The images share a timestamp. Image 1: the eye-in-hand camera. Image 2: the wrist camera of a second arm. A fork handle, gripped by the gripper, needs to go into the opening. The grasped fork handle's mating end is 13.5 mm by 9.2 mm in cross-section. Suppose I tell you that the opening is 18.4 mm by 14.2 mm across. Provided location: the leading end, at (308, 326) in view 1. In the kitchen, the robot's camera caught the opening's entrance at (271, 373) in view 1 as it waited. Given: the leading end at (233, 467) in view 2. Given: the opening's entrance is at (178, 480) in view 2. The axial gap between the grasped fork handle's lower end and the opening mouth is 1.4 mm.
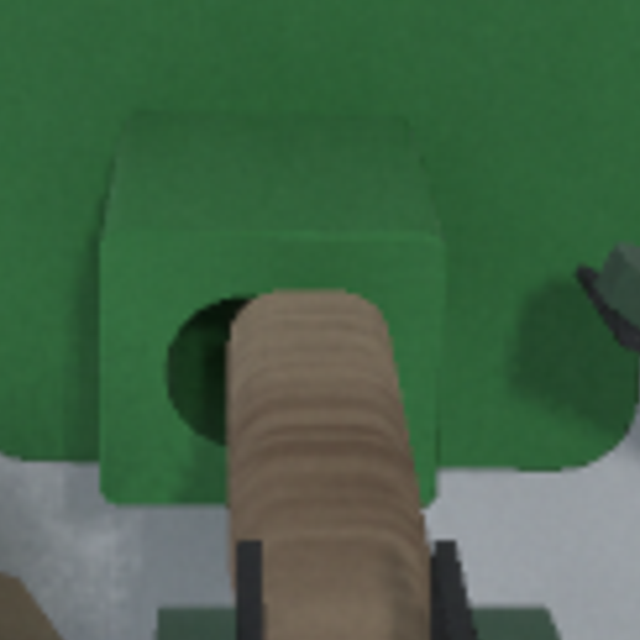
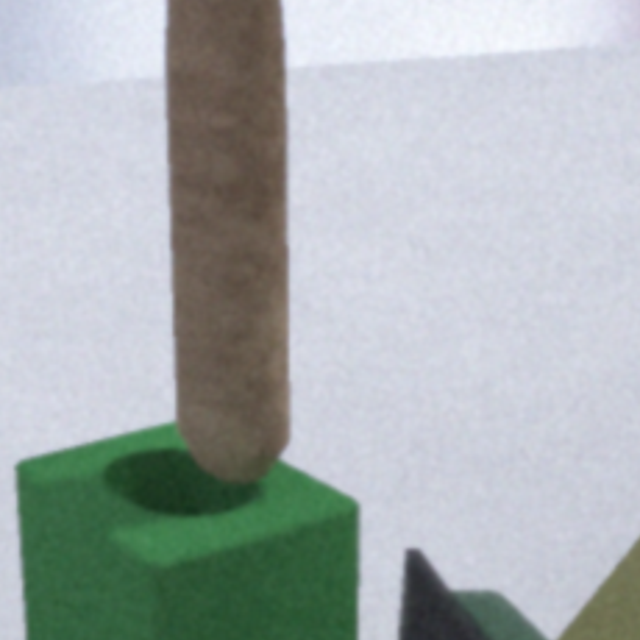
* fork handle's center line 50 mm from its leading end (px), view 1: (333, 601)
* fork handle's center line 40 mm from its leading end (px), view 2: (225, 94)
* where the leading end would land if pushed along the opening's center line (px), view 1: (307, 320)
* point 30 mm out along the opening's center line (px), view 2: (169, 208)
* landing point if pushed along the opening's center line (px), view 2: (233, 479)
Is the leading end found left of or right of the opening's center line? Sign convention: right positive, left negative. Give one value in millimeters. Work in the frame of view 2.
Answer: +5.8
